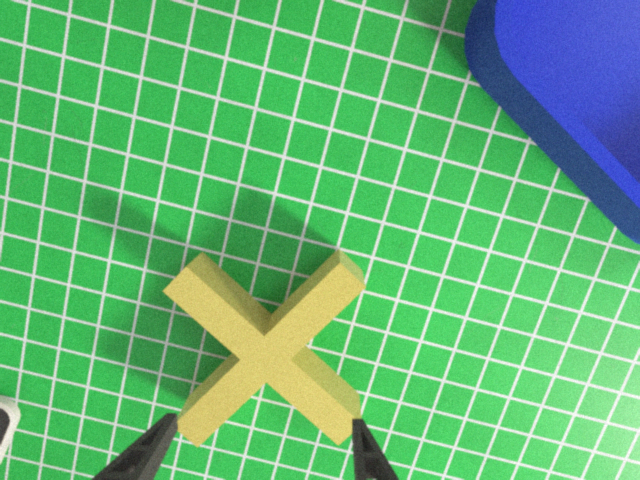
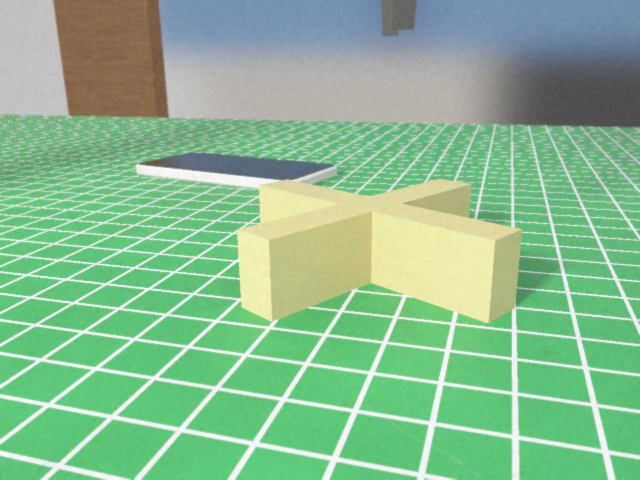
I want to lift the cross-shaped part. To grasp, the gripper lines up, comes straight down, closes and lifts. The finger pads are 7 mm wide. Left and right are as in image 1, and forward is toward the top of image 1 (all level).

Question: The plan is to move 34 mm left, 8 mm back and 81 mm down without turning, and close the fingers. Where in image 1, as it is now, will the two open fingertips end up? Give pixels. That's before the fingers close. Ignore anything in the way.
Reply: (164, 346) and (283, 349)

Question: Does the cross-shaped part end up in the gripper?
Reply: No
